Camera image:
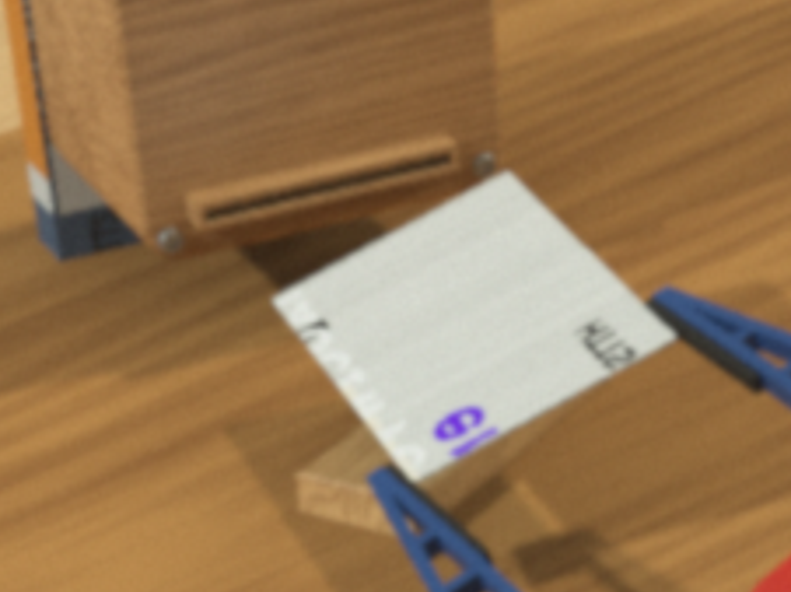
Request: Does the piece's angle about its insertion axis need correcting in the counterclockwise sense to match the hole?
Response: No.
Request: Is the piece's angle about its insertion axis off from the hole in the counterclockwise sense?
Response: Yes.
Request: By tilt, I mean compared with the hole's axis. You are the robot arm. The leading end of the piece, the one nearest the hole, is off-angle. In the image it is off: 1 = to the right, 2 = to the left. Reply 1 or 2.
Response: 1
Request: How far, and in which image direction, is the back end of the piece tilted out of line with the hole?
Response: 4.7° to the left
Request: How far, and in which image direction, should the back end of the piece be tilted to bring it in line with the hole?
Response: 4.7° to the right
